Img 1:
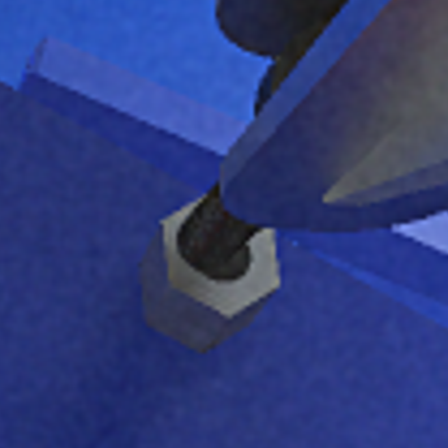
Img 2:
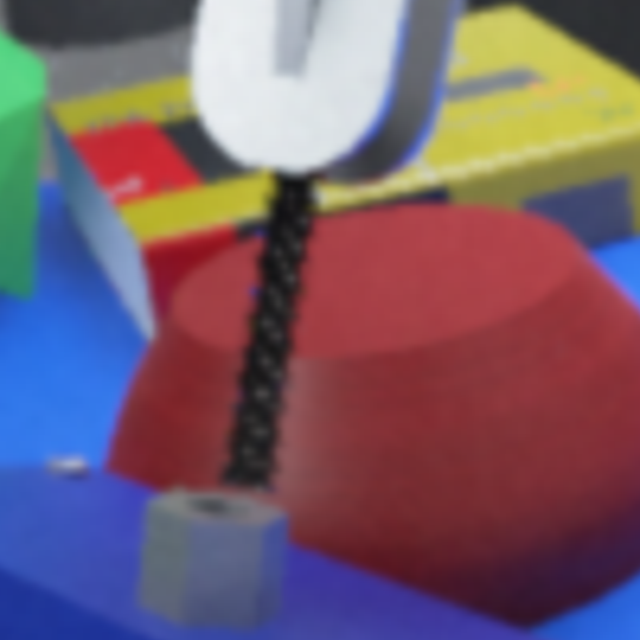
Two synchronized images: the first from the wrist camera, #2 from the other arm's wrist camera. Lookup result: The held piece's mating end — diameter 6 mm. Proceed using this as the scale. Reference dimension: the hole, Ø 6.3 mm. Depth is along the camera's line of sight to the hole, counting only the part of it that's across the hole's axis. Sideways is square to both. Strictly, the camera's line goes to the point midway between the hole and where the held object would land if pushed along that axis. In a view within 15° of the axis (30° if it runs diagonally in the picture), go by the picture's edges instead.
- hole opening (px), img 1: (221, 253)
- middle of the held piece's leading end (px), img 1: (203, 243)
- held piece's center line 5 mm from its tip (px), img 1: (219, 227)
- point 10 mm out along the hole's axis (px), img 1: (251, 206)
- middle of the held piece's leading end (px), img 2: (246, 488)
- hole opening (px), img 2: (218, 507)
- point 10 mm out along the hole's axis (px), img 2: (229, 401)
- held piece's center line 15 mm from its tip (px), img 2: (271, 326)
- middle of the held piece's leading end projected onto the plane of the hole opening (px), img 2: (243, 512)
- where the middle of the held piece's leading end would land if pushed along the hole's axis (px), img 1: (197, 253)
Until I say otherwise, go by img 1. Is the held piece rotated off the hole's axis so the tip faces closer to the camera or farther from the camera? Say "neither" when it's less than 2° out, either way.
farther
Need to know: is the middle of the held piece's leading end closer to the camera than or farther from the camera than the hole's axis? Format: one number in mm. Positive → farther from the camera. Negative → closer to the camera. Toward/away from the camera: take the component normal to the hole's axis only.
-1.5
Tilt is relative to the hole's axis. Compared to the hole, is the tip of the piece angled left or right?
Left.
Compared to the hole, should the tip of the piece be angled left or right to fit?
Right.
